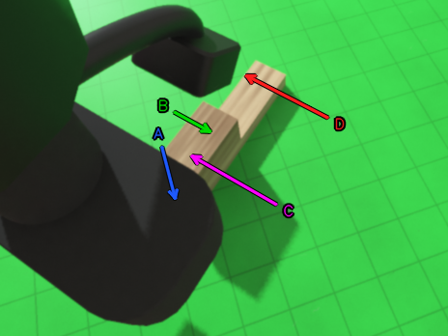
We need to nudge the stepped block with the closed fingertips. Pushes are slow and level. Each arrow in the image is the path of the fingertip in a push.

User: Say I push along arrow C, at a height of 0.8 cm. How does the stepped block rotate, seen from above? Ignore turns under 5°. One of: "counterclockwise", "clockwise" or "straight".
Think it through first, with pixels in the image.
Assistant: The push goes from (276, 204) to (192, 156).
In the image, it goes mostly left.
The center of mass is at (216, 137). Projected to the push's height, it's at (218, 143).
The push's line passes below the center of mass.
Pushing left, below the center of mass, turns it clockwise.
Answer: clockwise
